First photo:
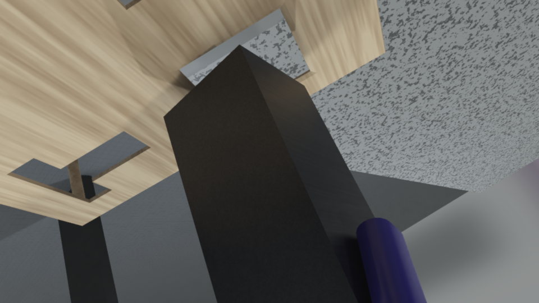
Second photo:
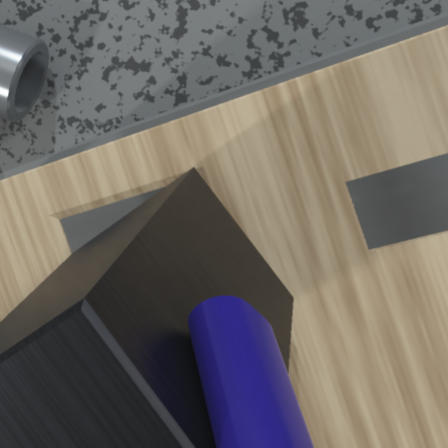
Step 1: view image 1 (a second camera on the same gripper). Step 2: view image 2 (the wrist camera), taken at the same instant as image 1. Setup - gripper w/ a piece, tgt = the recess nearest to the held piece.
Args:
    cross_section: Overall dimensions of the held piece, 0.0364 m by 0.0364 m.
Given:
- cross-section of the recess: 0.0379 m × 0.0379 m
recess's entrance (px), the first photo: (251, 72)
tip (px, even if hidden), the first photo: (236, 98)
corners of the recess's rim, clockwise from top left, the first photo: (178, 72), (280, 9), (311, 72), (228, 120)
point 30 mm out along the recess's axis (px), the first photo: (284, 138)
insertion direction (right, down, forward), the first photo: [-0.37, -0.80, 0.47]
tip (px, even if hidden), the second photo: (178, 272)
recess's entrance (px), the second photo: (150, 271)
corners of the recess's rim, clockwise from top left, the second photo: (57, 220), (198, 176), (250, 326), (106, 357)
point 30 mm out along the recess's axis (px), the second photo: (117, 311)
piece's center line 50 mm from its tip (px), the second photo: (131, 361)
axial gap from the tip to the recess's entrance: 7.0 mm
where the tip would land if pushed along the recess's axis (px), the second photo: (184, 264)
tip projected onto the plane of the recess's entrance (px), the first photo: (229, 84)
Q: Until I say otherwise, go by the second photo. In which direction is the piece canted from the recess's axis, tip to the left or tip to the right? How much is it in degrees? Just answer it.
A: left, 1.8°
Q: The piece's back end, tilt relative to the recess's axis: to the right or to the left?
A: right
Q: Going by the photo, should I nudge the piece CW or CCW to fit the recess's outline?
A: Nudge it 17.7° CW.
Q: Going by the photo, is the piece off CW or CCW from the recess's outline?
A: It's off 17.7° CCW.
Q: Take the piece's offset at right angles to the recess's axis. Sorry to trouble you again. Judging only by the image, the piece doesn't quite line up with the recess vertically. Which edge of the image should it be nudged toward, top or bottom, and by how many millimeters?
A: Bottom, 2.7 mm
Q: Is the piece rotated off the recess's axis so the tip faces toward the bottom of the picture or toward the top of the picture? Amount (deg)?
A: up, 1.3°
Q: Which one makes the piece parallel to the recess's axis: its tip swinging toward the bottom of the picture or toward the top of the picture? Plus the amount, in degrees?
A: down, 1.3°
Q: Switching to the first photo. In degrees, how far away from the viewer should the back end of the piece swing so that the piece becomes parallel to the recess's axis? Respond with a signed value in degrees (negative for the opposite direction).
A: 1.6
